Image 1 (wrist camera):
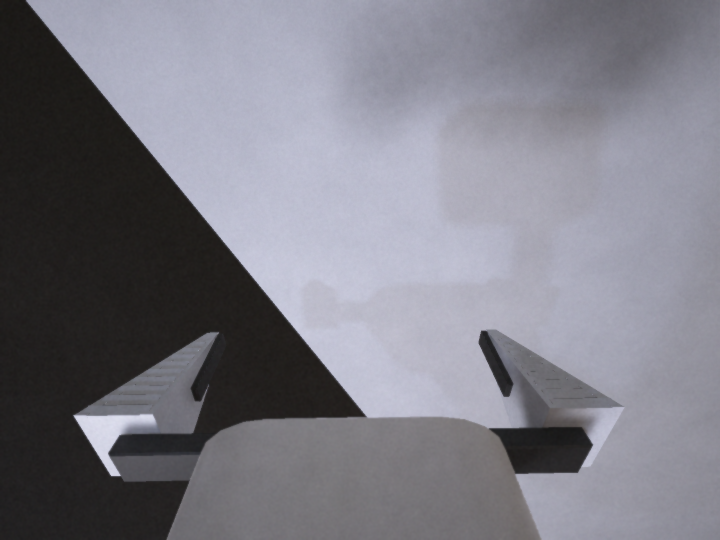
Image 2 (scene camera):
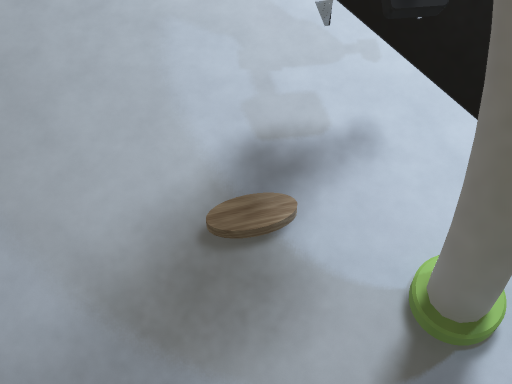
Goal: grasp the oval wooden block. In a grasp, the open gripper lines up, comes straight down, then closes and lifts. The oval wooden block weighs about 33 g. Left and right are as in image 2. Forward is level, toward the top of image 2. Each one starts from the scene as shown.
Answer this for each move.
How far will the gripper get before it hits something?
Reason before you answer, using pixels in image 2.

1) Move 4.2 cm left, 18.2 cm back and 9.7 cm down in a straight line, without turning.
Path of the gripper's tip: (372, 20) to (338, 204)
Height above the table: 10.3 cm to 0.6 cm
After 19.5 cm, a finger hits the oval wooden block at (291, 196).
Answer: About 19.5 cm

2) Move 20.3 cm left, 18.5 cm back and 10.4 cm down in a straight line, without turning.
Path of the gripper's tip: (372, 20) to (190, 211)
Height above the table: 10.3 cm to -0.1 cm
After 27.7 cm, a finger hits the oval wooden block at (253, 193).
Answer: About 27.7 cm
